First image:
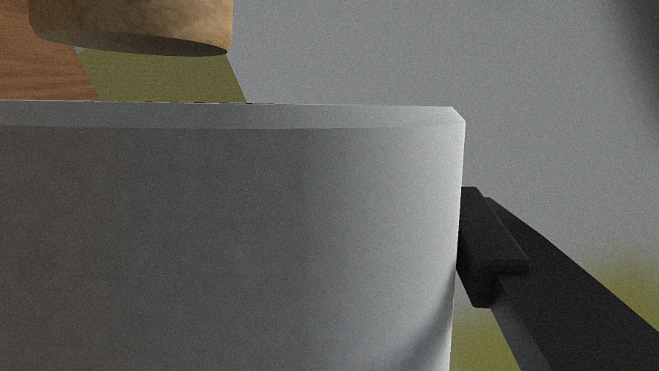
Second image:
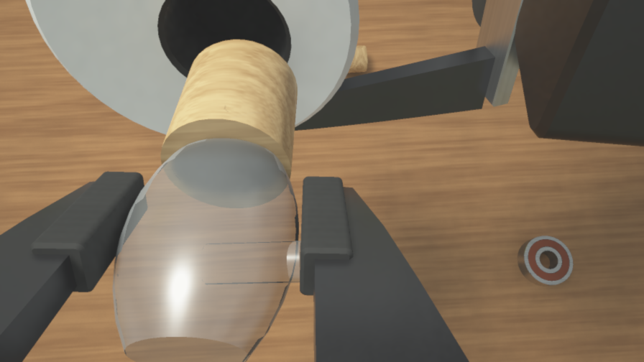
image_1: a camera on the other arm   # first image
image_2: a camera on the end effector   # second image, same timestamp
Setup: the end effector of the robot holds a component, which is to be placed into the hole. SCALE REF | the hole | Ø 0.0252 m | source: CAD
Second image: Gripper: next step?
Shift the component 5 mm left and 4 mm closer to the camera. Then guide it straight in.
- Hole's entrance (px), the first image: (199, 102)
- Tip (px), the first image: (138, 45)
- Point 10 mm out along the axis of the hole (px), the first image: (197, 22)
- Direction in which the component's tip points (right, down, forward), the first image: [-0.04, 0.99, 0.16]
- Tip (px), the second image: (244, 85)
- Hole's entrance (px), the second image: (225, 41)
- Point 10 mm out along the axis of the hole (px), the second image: (218, 70)
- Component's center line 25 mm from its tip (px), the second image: (225, 173)
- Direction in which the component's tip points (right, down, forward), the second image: [0.01, -0.74, 0.67]
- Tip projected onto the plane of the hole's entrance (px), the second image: (247, 66)
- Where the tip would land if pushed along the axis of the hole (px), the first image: (141, 101)
